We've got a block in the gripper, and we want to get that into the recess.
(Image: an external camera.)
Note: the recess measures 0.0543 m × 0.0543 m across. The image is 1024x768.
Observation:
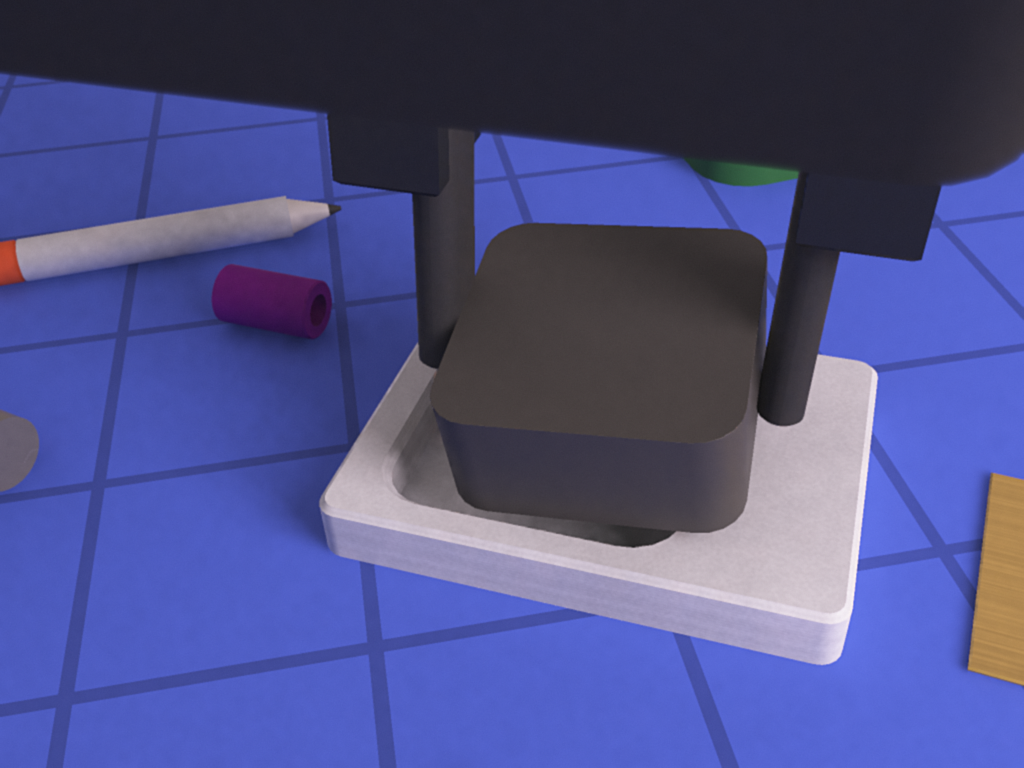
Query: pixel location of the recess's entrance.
(558, 420)
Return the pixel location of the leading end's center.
(615, 410)
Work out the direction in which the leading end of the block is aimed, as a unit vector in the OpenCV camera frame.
[0.15, 0.69, 0.71]
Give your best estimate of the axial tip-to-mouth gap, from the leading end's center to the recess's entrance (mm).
5.3 mm
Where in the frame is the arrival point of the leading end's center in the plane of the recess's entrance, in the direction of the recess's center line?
(614, 431)
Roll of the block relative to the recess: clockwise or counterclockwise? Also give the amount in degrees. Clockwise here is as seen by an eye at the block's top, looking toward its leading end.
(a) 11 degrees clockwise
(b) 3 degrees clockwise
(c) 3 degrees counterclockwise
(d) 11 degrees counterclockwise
c
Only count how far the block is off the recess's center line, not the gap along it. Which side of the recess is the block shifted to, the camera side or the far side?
The camera side, 3.1 mm.
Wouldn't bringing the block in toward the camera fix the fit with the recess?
No
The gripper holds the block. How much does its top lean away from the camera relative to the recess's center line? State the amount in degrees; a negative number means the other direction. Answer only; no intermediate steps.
-7
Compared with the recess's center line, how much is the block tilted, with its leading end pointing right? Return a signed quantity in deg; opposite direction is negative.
6
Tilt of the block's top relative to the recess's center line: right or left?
left
